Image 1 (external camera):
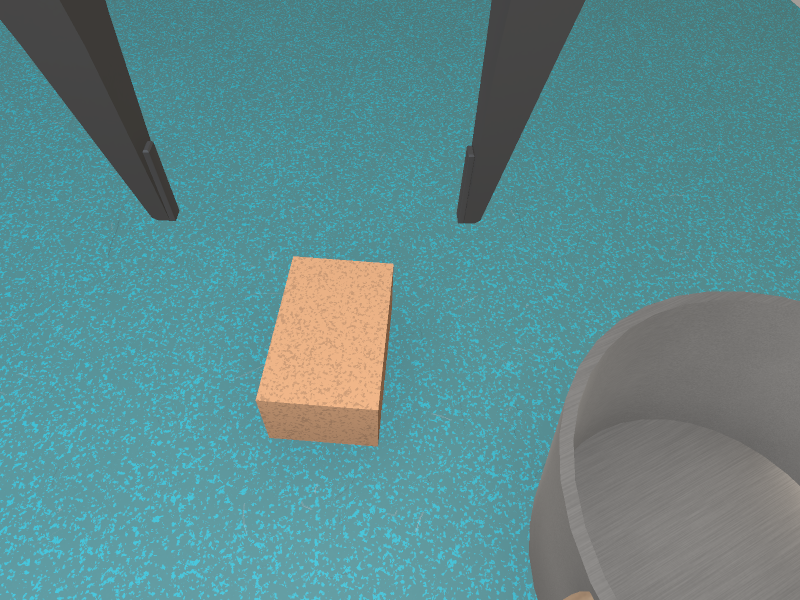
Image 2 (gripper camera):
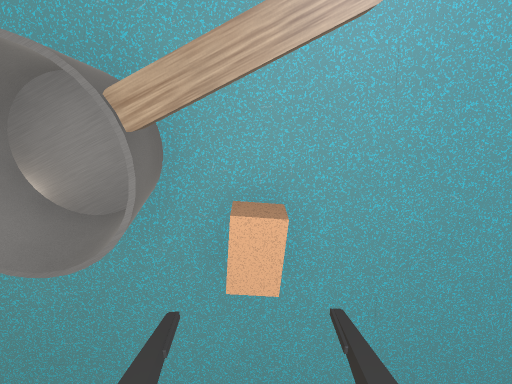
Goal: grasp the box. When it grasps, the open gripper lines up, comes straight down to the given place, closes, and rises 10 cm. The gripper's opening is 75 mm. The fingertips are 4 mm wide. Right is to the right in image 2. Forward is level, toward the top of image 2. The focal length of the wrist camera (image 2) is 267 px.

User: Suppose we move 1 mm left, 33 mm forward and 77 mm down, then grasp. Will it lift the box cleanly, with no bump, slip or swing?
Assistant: No.

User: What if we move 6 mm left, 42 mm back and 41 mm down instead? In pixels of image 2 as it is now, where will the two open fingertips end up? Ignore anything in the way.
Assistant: (191, 318) and (299, 316)

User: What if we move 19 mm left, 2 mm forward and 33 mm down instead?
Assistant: (162, 272) and (285, 270)

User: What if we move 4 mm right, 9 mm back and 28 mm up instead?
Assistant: (174, 381) and (356, 377)
